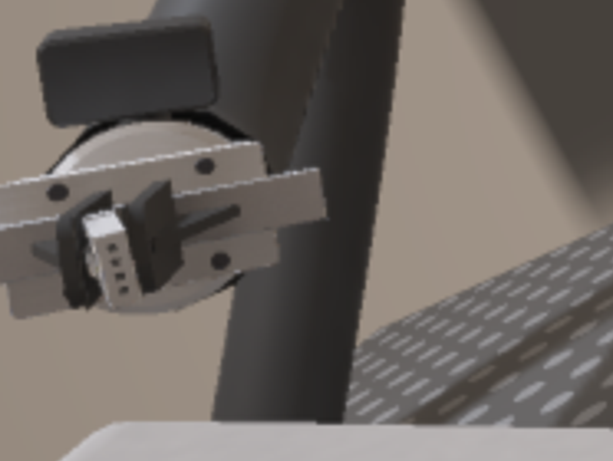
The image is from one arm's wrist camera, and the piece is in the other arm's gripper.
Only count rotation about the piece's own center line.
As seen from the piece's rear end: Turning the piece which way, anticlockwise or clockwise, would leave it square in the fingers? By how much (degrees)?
4 deg anticlockwise
